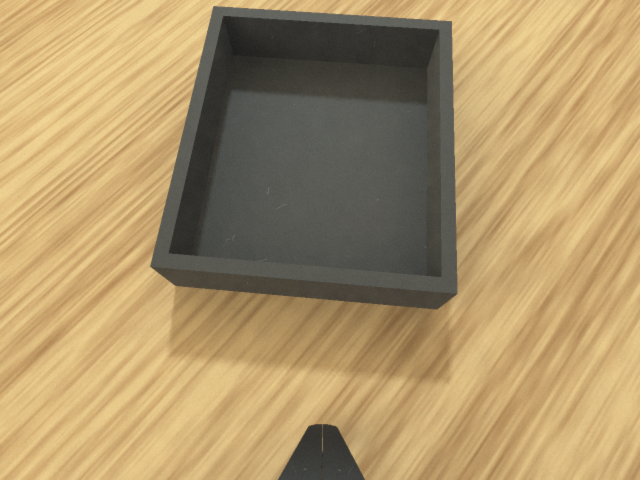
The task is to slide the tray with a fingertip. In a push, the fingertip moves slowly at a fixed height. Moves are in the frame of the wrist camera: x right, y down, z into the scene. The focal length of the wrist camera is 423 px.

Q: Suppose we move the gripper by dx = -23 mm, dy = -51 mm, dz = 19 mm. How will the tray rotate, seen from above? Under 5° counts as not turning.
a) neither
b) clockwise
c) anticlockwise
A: b
